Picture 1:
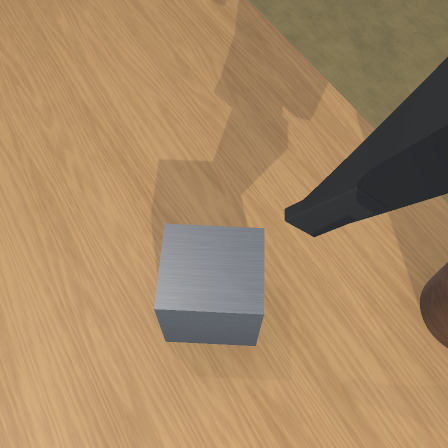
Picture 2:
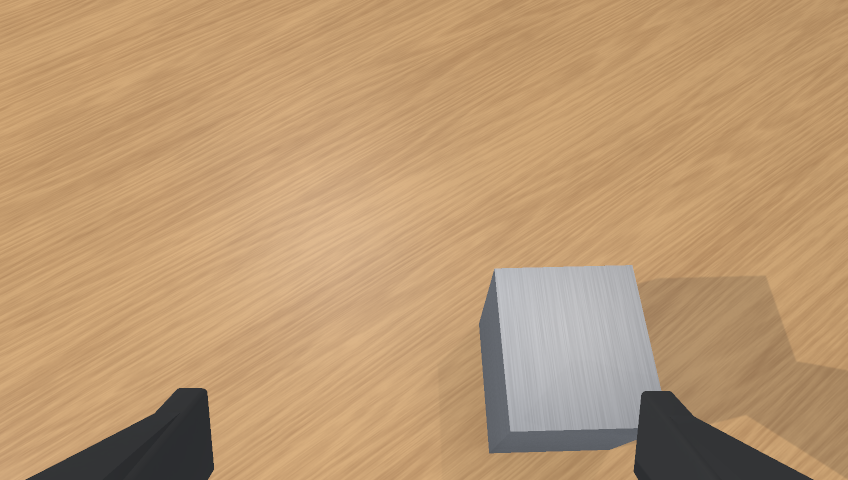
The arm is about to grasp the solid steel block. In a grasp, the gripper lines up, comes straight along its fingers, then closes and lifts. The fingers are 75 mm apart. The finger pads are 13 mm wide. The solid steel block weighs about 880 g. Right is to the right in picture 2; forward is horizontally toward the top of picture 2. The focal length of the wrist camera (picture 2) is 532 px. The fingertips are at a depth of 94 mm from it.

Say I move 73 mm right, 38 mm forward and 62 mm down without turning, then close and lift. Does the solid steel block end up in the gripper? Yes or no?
No
